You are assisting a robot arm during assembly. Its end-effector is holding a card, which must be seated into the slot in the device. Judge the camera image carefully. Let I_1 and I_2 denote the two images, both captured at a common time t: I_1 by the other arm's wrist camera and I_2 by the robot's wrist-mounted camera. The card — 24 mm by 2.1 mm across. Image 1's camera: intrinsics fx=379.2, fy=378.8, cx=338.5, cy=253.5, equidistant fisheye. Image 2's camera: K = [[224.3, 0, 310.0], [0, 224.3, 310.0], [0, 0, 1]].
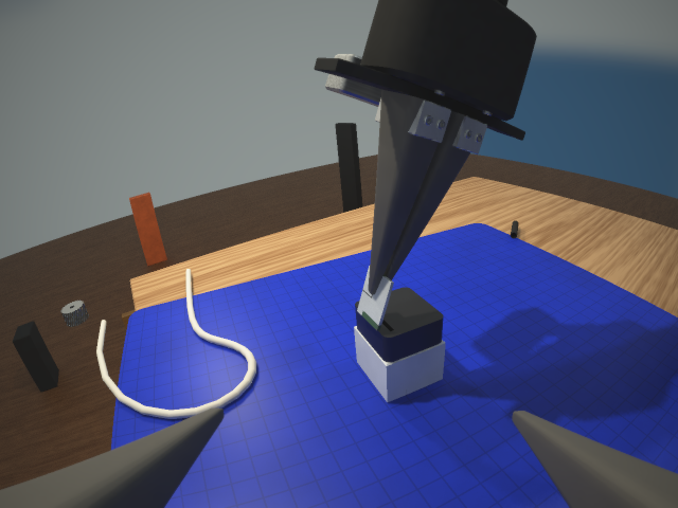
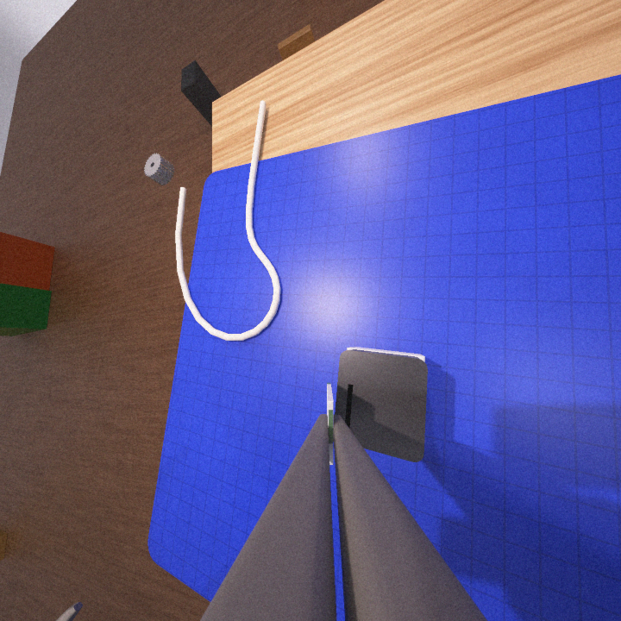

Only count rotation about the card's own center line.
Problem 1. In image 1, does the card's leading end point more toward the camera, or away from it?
Away
